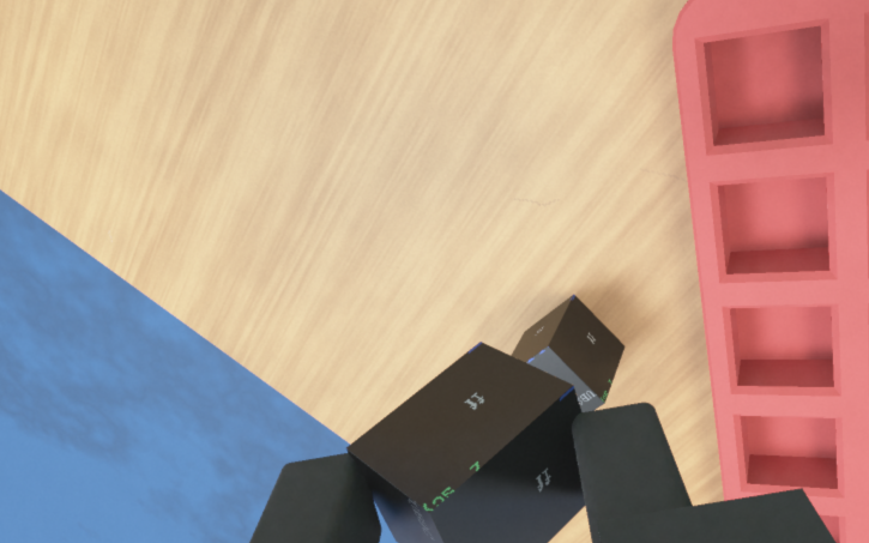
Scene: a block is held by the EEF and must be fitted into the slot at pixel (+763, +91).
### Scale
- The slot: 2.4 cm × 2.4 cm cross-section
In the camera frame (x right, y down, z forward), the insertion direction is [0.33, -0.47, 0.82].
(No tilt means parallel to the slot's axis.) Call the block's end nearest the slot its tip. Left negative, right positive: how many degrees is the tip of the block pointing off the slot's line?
24.0°

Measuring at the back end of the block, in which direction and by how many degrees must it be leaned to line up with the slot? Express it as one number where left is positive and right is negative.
-24.0°

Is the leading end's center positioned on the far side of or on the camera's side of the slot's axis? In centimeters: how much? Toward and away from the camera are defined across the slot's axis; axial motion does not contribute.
3.86 cm to the far side

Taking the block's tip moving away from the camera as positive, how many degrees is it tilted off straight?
-21.1°
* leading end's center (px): (541, 411)
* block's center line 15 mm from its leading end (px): (476, 469)
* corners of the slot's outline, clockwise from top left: (702, 44), (820, 27), (824, 137), (712, 148)
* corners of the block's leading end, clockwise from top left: (480, 341), (573, 384), (605, 485), (516, 434)
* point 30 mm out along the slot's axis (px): (756, 134)
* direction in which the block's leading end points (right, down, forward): [0.72, -0.54, 0.45]
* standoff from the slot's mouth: 8.16 cm
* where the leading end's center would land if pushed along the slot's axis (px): (631, 215)
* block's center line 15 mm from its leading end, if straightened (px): (514, 471)
